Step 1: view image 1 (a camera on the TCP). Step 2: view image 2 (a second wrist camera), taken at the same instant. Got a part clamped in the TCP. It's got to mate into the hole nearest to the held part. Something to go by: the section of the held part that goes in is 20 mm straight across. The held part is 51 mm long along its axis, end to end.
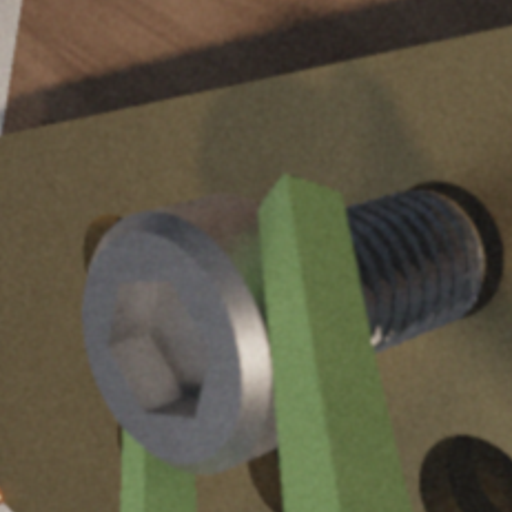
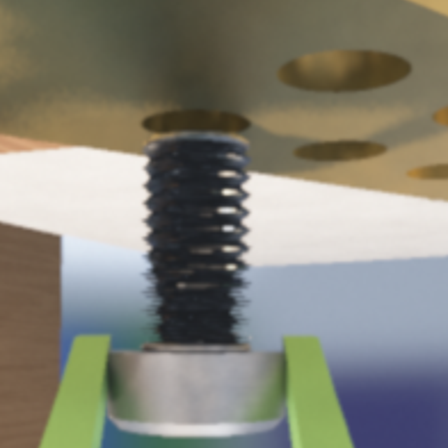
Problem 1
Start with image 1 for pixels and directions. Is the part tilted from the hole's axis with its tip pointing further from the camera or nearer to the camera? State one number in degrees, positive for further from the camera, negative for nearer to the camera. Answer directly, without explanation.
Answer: 0
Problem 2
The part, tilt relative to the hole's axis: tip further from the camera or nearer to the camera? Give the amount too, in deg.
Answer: 0°
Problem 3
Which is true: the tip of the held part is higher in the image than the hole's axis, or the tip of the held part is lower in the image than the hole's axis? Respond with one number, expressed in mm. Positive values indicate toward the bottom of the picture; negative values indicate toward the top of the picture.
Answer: 0
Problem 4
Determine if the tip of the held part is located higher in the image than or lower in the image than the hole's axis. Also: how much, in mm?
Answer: 0 mm
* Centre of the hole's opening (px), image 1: (440, 251)
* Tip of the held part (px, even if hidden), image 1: (426, 256)
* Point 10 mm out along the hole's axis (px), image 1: (398, 265)
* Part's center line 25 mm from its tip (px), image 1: (309, 296)
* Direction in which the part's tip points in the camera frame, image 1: [0.76, -0.23, 0.62]
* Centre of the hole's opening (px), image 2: (195, 124)
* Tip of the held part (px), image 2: (196, 142)
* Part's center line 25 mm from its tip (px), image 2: (196, 279)
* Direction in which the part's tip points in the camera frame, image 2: [0.00, -0.97, 0.24]
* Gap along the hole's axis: 3 mm
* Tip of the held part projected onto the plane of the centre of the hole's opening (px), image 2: (196, 124)
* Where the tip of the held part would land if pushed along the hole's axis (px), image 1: (440, 251)
